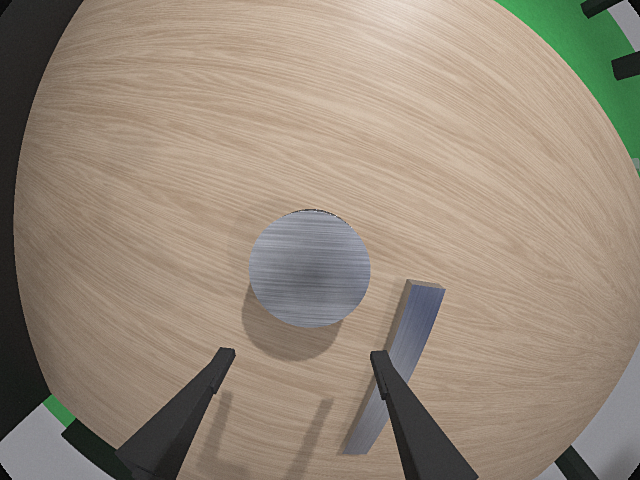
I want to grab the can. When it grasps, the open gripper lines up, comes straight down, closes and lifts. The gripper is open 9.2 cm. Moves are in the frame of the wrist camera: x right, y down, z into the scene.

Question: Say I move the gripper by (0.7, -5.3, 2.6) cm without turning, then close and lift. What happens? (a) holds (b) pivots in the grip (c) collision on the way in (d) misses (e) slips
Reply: a
